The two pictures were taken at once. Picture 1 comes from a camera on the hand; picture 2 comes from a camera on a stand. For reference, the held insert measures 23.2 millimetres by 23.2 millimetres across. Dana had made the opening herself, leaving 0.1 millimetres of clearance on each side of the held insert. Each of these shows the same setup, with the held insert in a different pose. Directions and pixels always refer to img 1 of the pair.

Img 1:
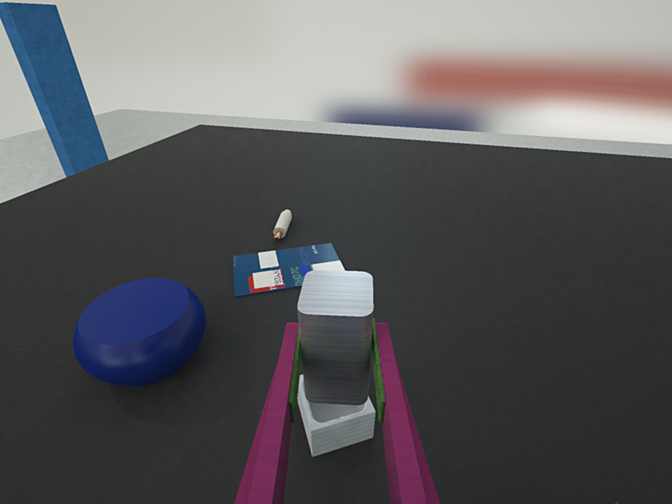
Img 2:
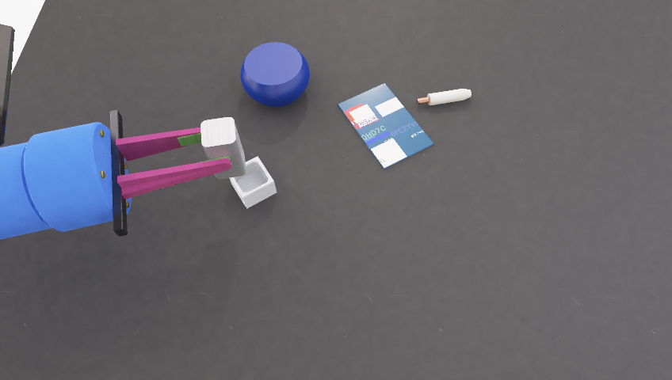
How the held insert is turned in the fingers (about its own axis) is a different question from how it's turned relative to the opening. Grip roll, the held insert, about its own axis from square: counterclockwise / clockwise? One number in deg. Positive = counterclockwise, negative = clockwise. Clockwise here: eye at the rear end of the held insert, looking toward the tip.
-4
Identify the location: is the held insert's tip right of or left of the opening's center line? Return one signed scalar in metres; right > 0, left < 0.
0.0017
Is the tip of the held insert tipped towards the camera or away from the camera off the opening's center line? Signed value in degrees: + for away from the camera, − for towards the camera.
0
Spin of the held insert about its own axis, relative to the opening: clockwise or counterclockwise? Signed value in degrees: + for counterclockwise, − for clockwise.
-22
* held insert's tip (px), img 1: [337, 377]
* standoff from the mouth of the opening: 0.0248 m

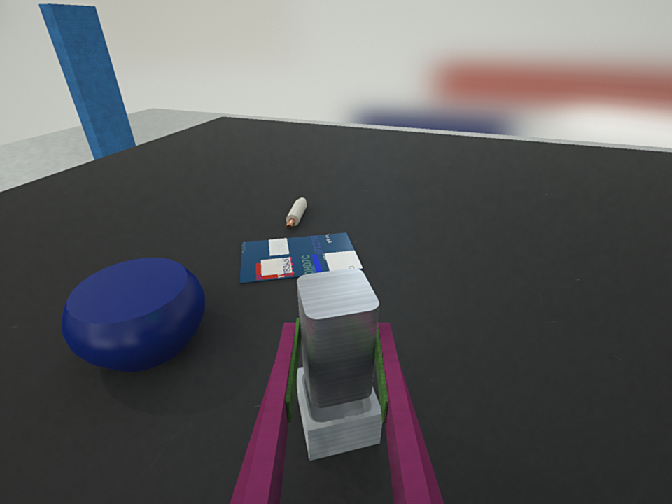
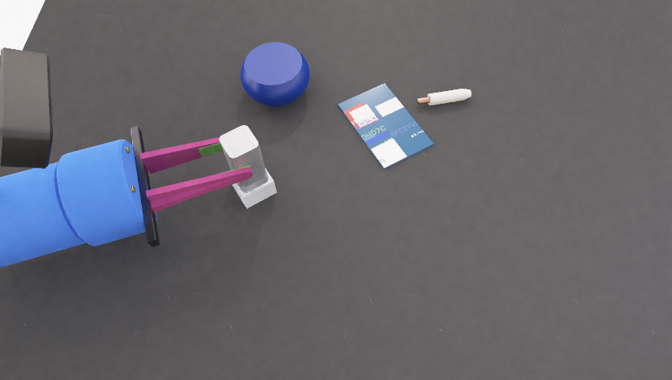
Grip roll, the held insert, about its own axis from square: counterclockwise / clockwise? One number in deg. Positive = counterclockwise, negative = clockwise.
14
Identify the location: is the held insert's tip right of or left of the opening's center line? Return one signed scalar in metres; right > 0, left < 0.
-0.0001
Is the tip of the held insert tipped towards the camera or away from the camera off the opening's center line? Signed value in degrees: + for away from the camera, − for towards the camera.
0
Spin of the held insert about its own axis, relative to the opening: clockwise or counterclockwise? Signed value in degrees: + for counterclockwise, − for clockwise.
0
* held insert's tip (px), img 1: [336, 377]
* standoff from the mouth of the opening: 0.0073 m
